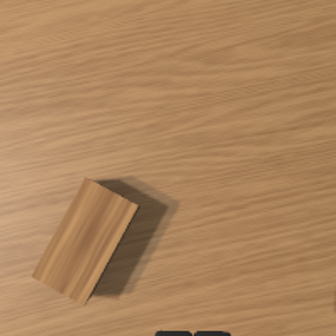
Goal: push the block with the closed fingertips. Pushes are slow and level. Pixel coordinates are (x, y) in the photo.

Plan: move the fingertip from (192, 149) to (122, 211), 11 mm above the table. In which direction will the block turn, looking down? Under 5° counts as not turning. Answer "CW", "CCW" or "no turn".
no turn
